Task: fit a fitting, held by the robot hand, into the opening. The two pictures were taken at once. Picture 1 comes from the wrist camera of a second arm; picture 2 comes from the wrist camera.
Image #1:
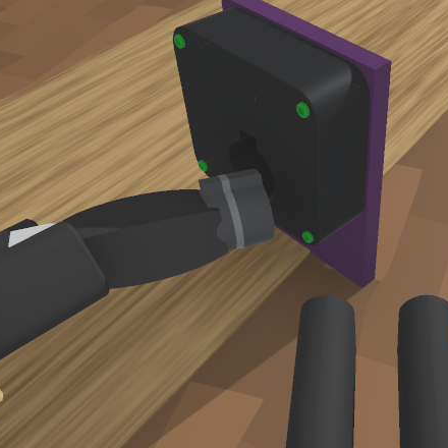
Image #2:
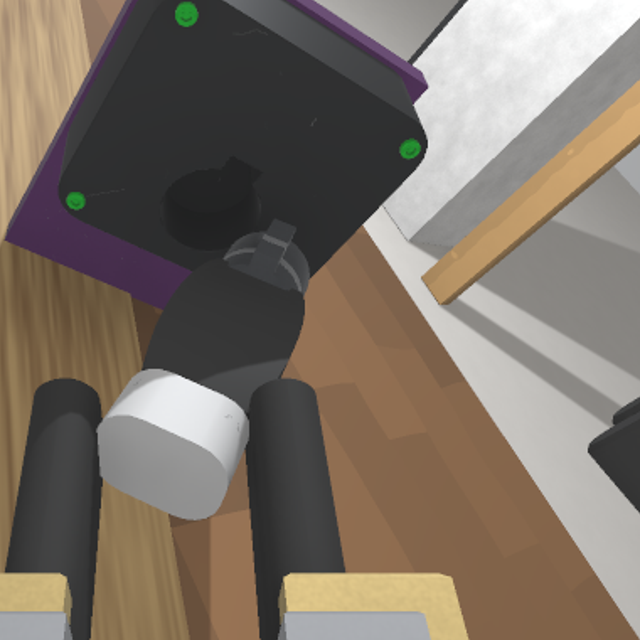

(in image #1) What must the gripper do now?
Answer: Tilt the fitting's back end 18° down in the image and 16° toward the camera, pivoting on its tip. Twist it 18° clockwise, as seen from its back end. Shift the fitting 13.6 mm up in the image and 10.6 mm away from the camera. Then push it straight in.
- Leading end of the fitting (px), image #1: (265, 209)
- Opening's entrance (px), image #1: (251, 170)
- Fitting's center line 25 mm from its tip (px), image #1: (189, 226)
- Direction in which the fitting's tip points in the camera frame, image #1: [0.90, -0.26, 0.35]
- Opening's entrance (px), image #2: (210, 212)
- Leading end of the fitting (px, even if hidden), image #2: (267, 270)
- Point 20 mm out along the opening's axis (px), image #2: (213, 267)
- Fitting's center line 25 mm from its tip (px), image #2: (239, 321)
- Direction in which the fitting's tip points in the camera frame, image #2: [0.34, -0.52, 0.79]
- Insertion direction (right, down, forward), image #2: [0.00, -0.74, 0.68]
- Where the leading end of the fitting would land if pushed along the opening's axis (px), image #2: (264, 247)
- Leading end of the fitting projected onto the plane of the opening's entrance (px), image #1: (284, 197)
